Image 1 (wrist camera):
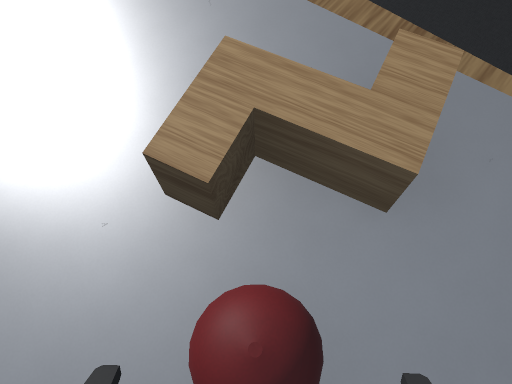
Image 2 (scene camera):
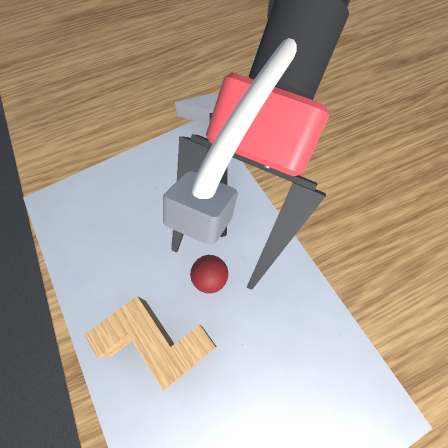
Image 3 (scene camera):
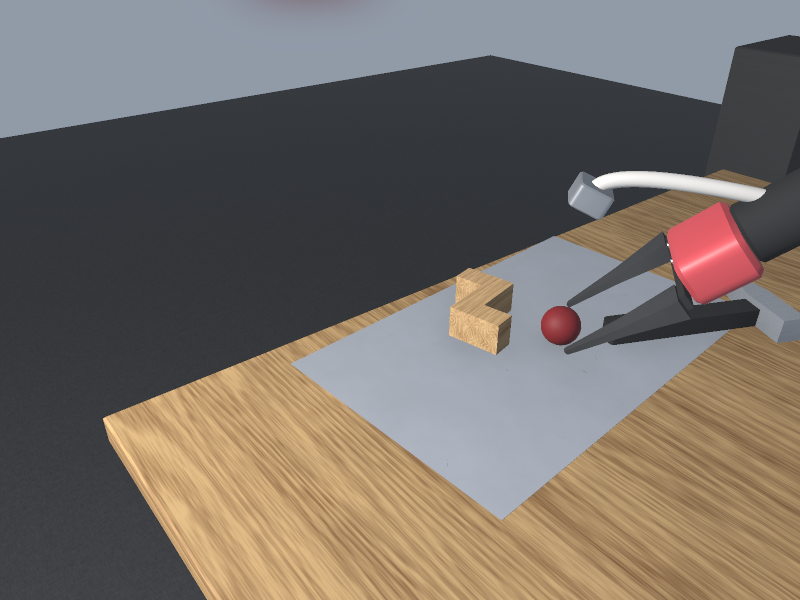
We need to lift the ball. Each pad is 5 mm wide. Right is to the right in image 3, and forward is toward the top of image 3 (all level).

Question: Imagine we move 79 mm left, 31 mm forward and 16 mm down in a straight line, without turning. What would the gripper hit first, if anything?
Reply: The Z-shaped piece
